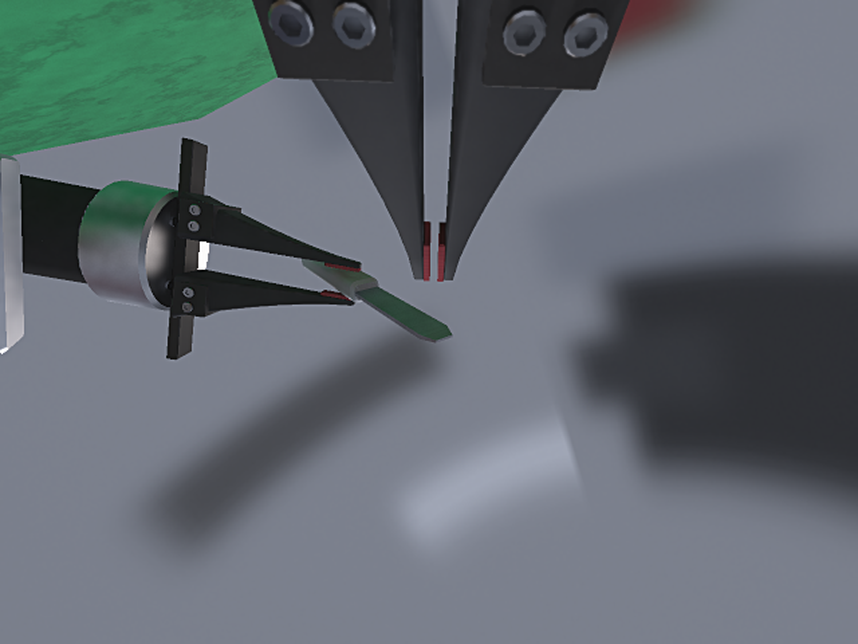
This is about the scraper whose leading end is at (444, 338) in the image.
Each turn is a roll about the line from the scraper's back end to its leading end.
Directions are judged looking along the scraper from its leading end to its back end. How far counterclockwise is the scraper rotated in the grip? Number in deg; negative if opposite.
18
